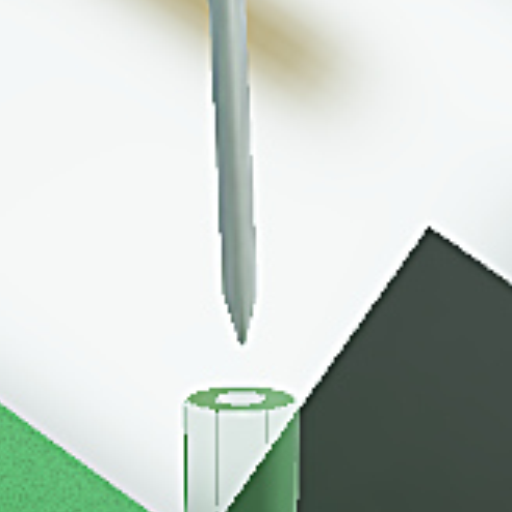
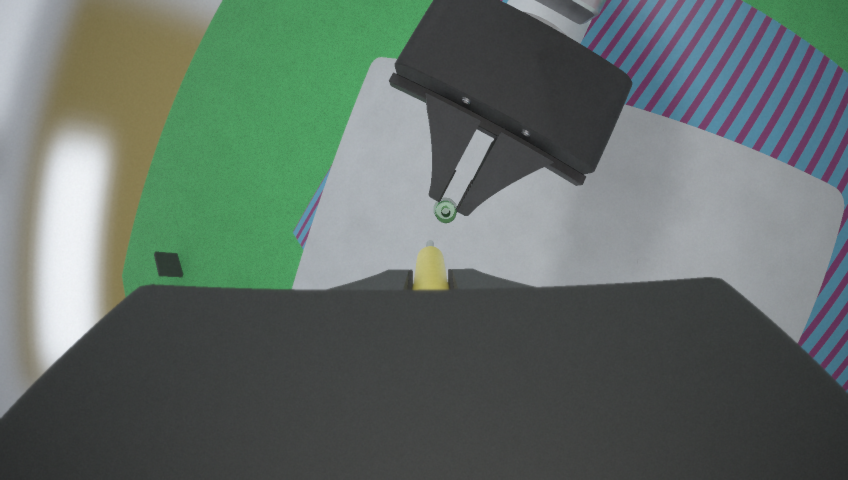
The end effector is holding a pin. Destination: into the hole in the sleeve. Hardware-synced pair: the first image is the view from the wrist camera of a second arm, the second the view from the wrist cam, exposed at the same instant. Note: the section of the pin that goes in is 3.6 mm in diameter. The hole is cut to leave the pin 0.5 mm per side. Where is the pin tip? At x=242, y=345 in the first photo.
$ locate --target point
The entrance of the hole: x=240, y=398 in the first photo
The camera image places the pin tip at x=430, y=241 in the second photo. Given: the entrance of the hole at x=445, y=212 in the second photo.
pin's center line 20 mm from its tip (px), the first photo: x=233, y=151
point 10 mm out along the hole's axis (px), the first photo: x=240, y=289
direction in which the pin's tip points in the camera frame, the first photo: [0.04, 0.96, 0.29]
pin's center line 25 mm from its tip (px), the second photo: x=430, y=251
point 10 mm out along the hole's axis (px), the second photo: x=446, y=214
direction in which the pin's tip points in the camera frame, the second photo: [0.02, -0.15, 0.99]
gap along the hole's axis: 1.6 mm
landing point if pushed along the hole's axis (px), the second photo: x=430, y=241
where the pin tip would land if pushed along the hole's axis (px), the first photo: x=242, y=361
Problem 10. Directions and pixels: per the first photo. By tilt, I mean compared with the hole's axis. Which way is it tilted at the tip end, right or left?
right
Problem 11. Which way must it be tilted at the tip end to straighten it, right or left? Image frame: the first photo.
left
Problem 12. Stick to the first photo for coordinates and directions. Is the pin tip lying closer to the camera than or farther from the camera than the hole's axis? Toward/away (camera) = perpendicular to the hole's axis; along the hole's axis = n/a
farther
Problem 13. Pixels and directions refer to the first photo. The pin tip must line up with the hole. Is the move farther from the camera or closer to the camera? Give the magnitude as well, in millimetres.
16.0 mm closer
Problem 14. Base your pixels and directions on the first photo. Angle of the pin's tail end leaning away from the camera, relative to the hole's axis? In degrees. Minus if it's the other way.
1
